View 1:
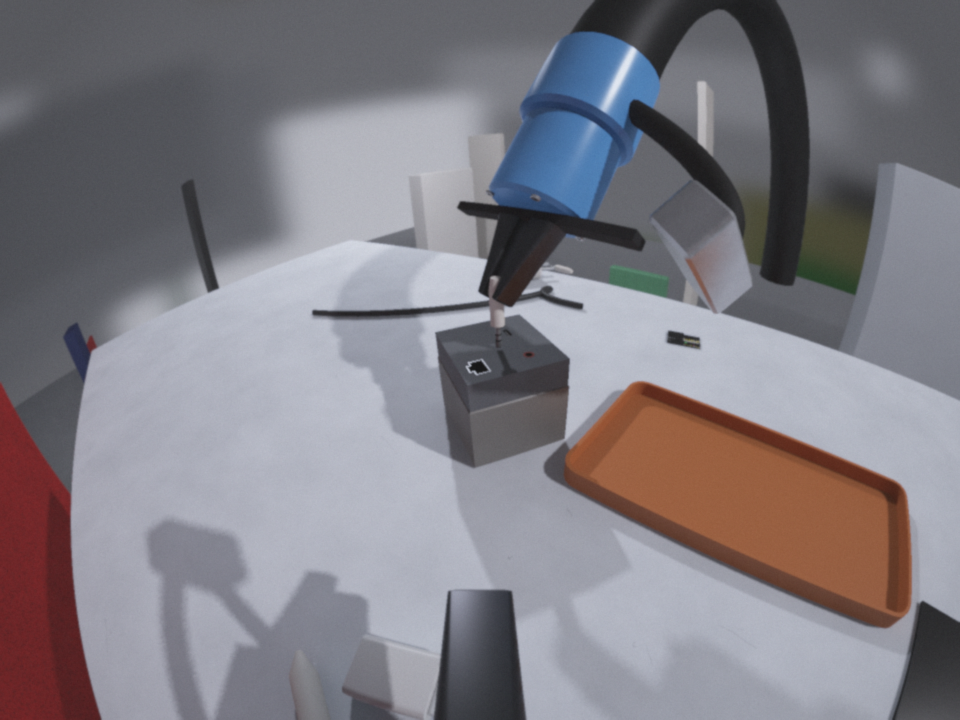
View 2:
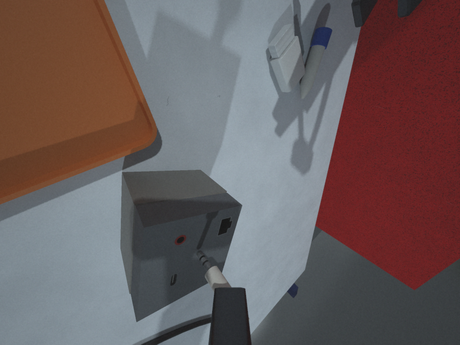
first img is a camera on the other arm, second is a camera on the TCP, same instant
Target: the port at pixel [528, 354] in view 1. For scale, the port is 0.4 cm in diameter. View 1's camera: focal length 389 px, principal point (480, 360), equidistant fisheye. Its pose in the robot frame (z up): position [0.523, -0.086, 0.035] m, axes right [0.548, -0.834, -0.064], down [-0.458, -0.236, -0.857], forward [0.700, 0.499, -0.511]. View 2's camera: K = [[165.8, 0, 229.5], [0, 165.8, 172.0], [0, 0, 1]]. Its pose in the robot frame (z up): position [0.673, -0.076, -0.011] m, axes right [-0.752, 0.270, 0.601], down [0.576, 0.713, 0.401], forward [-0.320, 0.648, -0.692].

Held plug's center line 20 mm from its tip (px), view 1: (497, 314)
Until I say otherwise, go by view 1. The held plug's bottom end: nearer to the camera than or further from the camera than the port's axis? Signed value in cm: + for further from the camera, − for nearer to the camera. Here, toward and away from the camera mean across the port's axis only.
0.68
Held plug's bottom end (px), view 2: (198, 252)
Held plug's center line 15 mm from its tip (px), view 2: (212, 273)
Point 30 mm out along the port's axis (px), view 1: (528, 303)
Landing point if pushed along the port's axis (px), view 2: (197, 250)
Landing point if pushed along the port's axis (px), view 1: (498, 349)
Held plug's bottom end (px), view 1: (498, 347)
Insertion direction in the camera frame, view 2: [-0.60, -0.40, 0.69]
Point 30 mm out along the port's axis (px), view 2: (211, 292)
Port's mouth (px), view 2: (180, 239)
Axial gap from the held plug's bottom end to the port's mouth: 0.13 cm
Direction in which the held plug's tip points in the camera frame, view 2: [-0.60, -0.40, 0.69]
